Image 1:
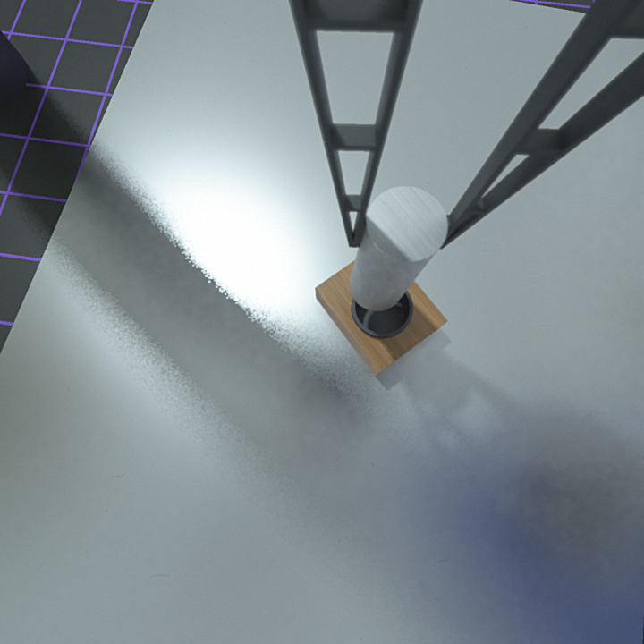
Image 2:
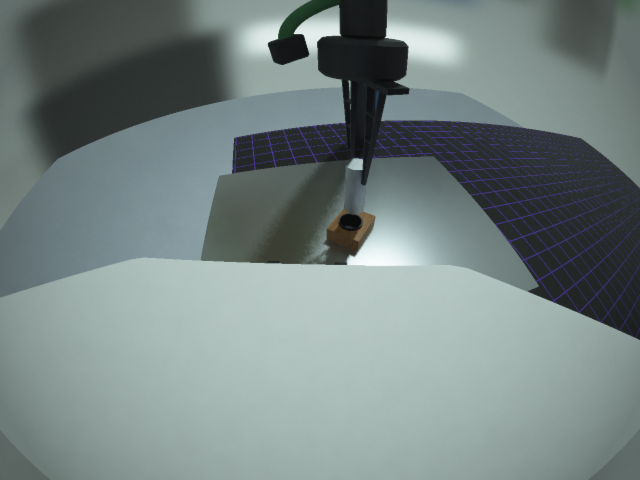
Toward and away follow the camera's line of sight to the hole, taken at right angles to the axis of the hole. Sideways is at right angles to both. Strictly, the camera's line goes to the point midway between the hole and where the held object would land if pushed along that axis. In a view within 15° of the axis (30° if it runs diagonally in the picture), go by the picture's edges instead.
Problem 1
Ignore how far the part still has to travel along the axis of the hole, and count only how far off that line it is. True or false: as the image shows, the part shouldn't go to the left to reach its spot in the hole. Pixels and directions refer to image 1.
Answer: True

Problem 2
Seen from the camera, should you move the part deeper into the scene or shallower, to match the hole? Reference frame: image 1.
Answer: Shallower

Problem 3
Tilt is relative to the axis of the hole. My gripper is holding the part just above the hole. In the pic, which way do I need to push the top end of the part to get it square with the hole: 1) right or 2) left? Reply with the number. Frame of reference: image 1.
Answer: 2

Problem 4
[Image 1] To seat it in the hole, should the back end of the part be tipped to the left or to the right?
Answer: left
